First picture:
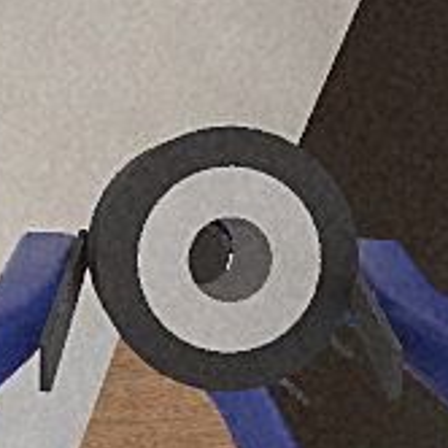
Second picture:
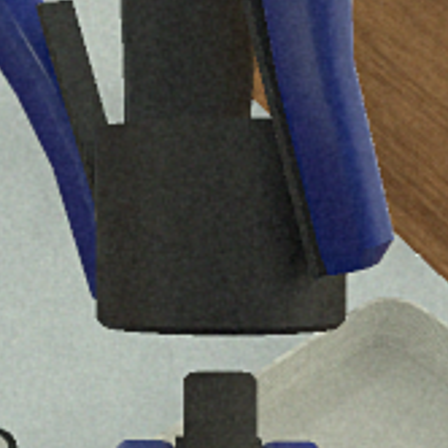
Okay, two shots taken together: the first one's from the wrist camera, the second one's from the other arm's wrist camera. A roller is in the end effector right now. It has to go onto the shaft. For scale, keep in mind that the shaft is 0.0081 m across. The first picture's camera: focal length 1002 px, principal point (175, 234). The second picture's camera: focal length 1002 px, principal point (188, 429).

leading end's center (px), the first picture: (198, 249)
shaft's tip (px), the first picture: (198, 253)
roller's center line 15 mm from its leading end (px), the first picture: (220, 256)
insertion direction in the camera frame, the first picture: [0.00, 0.09, 1.00]
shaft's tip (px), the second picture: (220, 373)
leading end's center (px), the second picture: (220, 325)
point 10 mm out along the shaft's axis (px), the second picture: (220, 281)
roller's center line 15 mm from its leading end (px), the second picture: (221, 184)
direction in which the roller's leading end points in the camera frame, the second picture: [0.00, 0.98, 0.18]
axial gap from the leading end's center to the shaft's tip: 5.2 mm
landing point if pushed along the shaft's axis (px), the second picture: (220, 373)
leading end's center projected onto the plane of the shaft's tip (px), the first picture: (197, 252)
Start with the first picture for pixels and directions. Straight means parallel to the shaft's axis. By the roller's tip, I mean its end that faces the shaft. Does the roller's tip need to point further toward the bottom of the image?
Yes
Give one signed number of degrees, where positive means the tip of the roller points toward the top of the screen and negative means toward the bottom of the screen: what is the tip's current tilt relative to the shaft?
7
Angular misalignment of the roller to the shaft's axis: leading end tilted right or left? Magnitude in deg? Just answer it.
8° left
